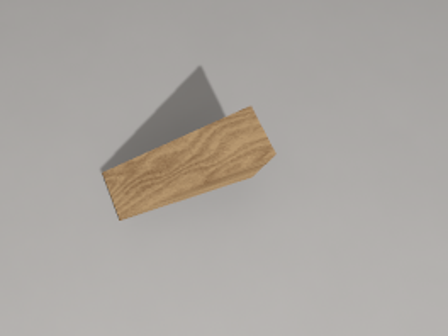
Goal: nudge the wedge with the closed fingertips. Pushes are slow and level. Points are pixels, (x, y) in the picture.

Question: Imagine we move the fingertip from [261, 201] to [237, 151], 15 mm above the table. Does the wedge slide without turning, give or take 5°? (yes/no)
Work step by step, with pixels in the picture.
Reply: In the picture, it goes mostly up.
The center of mass is at [201, 162].
The push's line passes right of the center of mass.
Pushing up, right of the center of mass, turns it counterclockwise.
Answer: no
